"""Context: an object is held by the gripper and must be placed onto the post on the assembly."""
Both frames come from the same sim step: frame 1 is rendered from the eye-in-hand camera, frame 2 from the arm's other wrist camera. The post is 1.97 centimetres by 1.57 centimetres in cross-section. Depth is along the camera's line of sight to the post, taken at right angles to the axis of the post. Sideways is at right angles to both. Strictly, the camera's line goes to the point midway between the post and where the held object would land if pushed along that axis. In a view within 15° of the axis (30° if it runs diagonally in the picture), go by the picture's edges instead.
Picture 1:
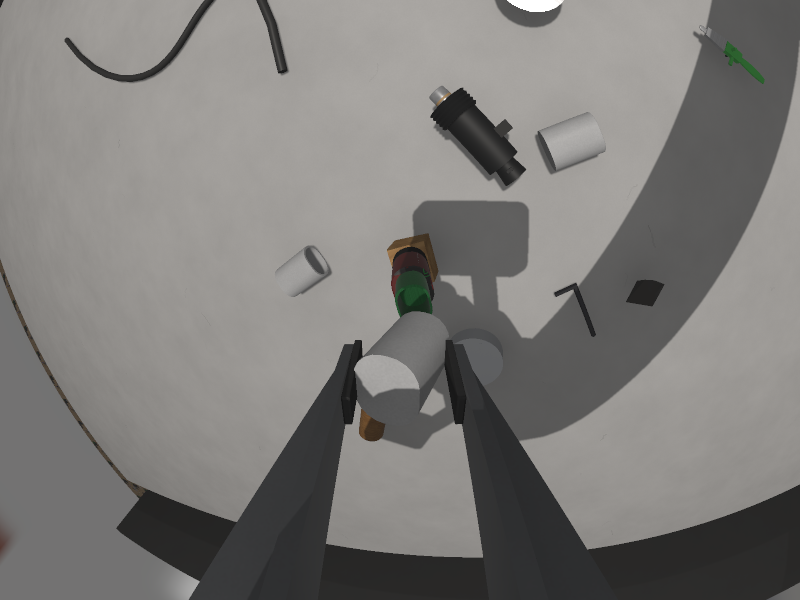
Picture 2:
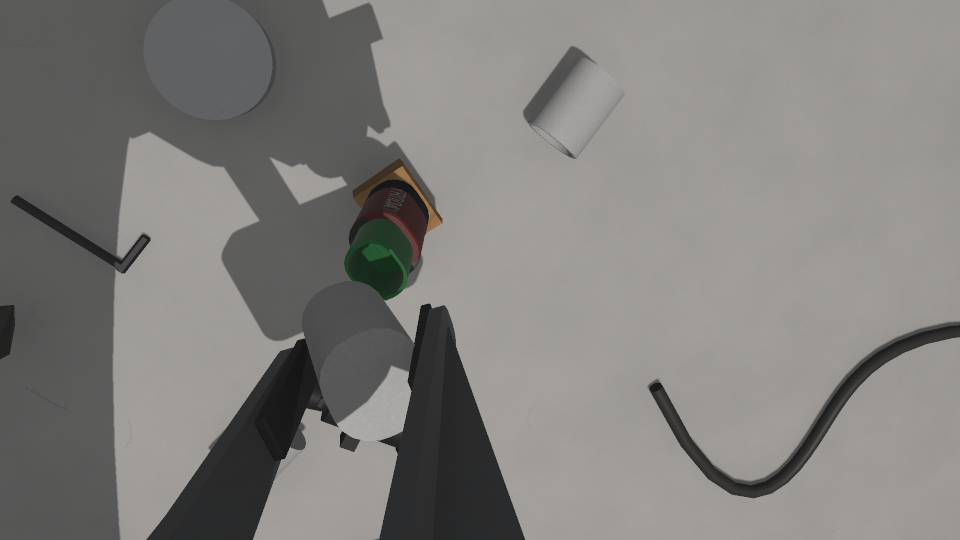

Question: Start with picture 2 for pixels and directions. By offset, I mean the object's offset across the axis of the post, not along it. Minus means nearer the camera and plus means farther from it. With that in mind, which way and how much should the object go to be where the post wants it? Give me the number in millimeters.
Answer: -1.2 mm
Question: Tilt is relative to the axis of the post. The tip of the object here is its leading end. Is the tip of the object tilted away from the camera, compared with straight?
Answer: Yes
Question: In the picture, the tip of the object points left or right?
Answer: left
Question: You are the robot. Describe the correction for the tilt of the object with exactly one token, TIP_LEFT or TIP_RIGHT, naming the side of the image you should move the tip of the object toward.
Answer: TIP_RIGHT
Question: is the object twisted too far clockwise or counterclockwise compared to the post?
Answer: clockwise
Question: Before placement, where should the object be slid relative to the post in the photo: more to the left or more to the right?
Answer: It should be slid more to the right.
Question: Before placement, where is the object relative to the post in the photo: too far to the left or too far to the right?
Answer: It's too far to the left.
